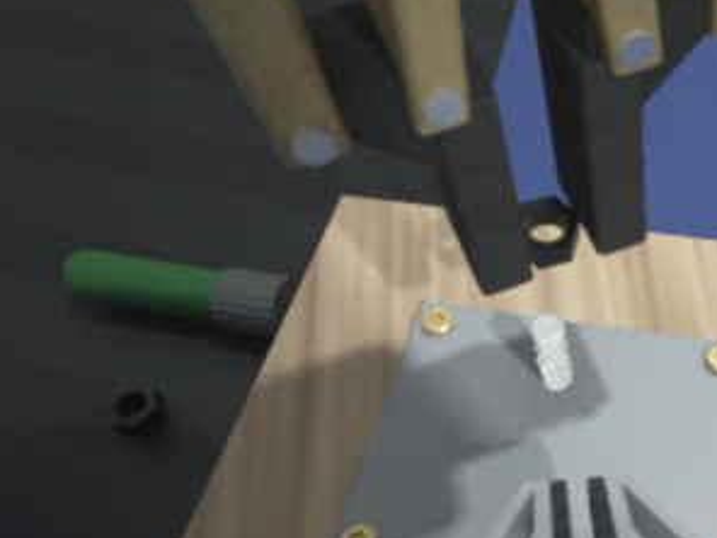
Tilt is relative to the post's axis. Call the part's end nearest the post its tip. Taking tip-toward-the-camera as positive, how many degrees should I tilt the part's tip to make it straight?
11 degrees

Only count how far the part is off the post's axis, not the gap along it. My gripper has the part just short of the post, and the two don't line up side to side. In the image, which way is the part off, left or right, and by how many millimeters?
Right, 3 mm

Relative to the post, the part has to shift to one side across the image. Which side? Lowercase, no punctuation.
left

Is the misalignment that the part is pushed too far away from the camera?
Yes

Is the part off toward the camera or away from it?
away

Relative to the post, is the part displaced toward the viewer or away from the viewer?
Away from the viewer
